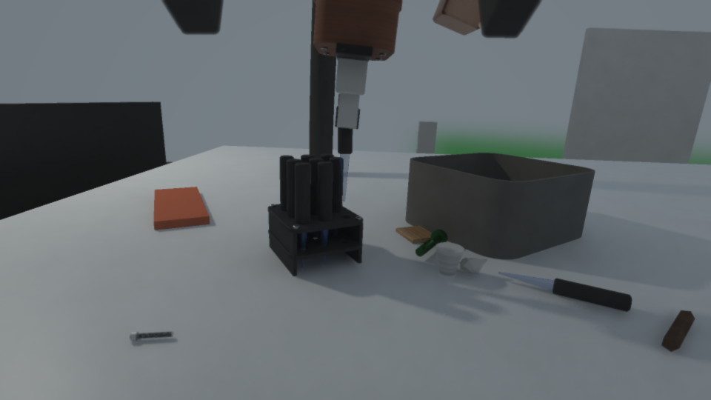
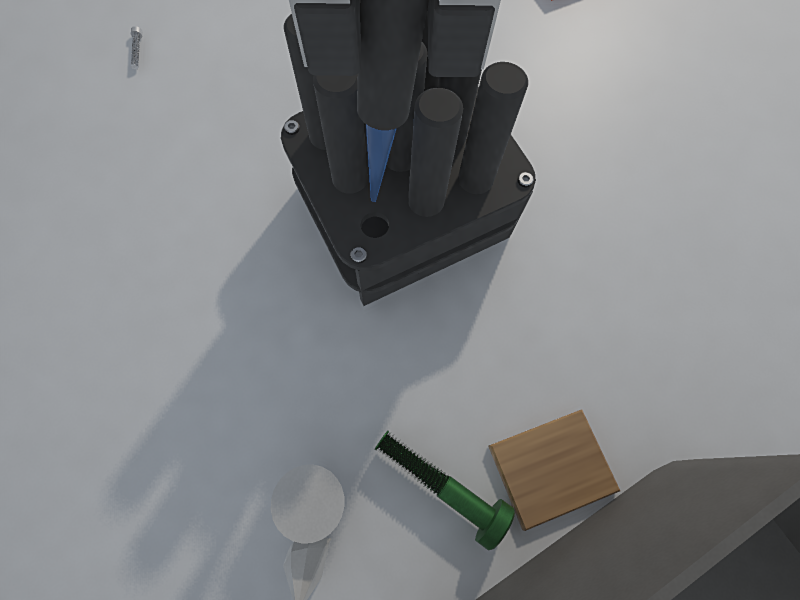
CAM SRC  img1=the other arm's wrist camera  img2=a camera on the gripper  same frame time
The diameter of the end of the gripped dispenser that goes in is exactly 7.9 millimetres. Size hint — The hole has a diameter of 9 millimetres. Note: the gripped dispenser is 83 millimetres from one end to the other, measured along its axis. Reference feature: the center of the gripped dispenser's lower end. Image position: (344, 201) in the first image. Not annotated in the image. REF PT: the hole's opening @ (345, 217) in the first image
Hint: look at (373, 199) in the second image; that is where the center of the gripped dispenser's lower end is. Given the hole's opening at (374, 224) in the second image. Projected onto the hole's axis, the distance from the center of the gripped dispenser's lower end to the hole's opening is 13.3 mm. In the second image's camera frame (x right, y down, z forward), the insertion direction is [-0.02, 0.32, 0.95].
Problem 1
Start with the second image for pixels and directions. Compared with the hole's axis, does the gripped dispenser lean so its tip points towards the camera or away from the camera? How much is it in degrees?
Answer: 0 degrees
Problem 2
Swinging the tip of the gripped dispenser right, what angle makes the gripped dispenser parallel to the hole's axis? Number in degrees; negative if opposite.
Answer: 5
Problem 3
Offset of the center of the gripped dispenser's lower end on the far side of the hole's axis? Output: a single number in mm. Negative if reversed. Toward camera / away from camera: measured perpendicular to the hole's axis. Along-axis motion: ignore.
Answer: 1
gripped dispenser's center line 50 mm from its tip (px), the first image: (345, 138)
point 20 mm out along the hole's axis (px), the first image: (345, 193)
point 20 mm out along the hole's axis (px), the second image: (372, 191)
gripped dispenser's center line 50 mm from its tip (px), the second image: (387, 70)
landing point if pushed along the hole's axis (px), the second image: (374, 221)
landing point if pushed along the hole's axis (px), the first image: (343, 217)
